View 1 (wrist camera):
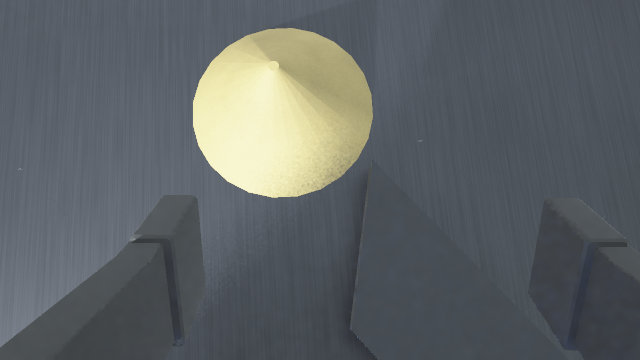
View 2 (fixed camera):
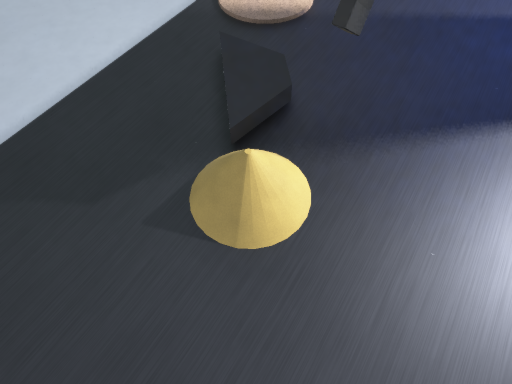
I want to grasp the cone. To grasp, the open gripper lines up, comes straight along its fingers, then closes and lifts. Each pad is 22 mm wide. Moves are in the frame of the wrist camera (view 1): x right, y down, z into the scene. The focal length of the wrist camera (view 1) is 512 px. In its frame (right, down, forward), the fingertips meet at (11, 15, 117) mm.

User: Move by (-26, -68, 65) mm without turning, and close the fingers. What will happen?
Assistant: It slips out of the fingers as they lift.

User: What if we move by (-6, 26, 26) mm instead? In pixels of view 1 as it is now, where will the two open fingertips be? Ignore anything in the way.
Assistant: (203, 325) and (476, 328)

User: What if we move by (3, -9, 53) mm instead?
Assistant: (249, 196) and (477, 198)

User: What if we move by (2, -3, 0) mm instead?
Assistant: (209, 230) and (541, 233)

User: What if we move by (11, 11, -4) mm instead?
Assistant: (246, 297) and (591, 301)
